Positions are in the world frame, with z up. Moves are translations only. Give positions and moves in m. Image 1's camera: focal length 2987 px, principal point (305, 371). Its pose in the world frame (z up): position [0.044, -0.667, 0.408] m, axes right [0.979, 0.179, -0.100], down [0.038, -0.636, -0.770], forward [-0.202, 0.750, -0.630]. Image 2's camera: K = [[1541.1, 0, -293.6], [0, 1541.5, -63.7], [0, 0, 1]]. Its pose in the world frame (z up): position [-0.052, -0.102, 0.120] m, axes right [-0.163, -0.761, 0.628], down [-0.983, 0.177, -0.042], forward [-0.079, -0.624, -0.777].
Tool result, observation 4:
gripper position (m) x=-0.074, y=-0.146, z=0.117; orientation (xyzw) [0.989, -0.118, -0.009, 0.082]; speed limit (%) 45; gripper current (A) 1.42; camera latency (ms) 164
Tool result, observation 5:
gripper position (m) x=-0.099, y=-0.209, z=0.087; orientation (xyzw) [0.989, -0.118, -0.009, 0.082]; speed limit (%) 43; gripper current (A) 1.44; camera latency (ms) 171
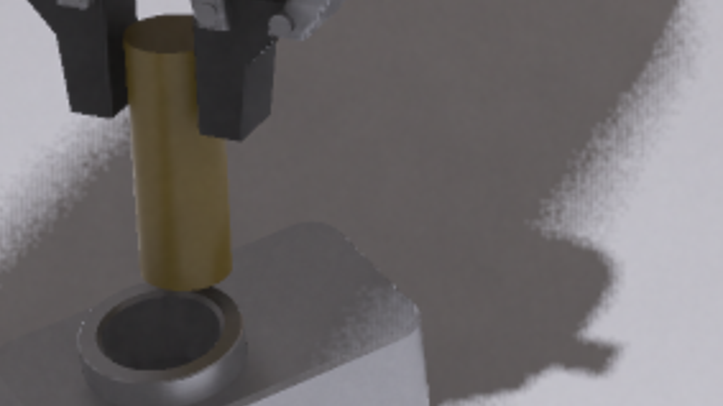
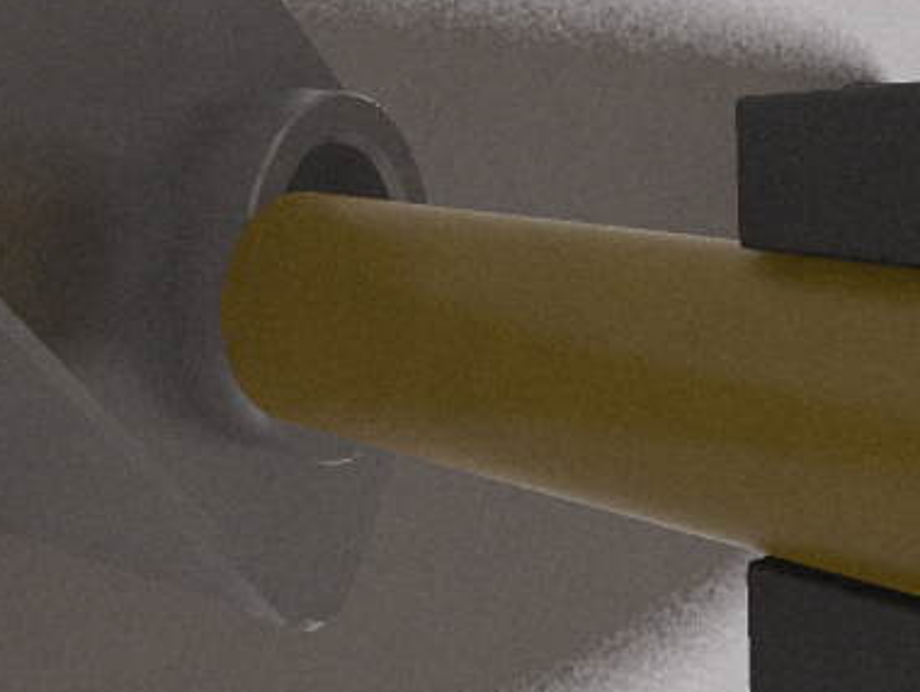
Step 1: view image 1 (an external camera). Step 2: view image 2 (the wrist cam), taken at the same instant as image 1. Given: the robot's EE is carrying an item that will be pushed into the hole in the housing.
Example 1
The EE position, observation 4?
x=-0.074, y=-0.146, z=0.117
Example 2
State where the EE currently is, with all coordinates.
x=-0.099, y=-0.209, z=0.087
